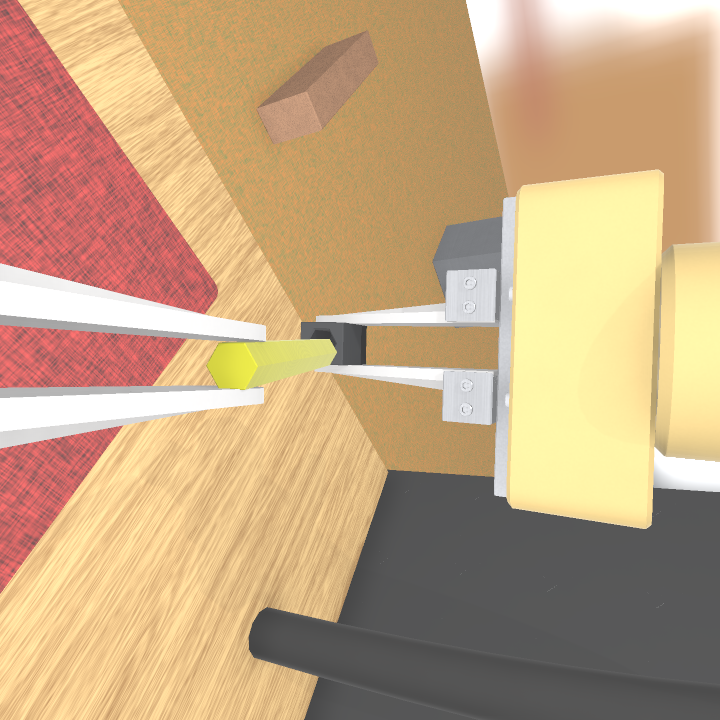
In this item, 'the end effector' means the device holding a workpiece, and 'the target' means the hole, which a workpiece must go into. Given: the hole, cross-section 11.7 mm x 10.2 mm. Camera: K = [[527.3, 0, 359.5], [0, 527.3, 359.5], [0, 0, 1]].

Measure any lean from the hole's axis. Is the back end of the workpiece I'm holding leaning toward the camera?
Yes.

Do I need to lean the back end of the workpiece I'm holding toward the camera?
No.

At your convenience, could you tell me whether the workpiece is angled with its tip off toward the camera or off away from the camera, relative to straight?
Away

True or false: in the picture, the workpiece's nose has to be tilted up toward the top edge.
False

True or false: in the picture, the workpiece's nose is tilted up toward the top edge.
True

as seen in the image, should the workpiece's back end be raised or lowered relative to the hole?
it should be raised.

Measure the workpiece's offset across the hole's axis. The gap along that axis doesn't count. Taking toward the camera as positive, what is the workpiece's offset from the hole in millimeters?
6.8 mm

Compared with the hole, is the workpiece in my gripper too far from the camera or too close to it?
It's too close to the camera.

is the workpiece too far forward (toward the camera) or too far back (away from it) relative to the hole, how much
too far forward, 6.8 mm

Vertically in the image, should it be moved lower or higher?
Higher
